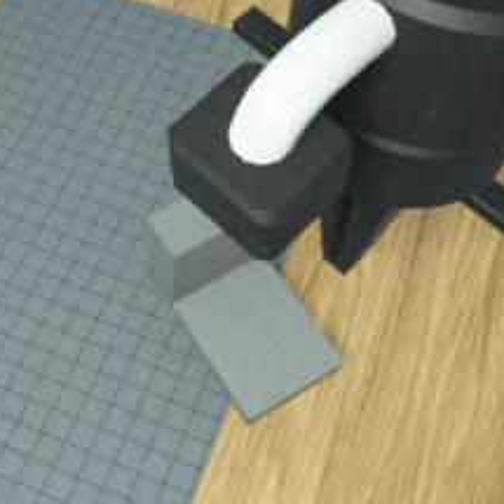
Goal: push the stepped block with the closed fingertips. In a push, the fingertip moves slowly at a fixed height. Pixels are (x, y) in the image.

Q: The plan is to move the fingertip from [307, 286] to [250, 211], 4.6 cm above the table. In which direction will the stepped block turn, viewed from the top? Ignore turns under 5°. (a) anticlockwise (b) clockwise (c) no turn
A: a
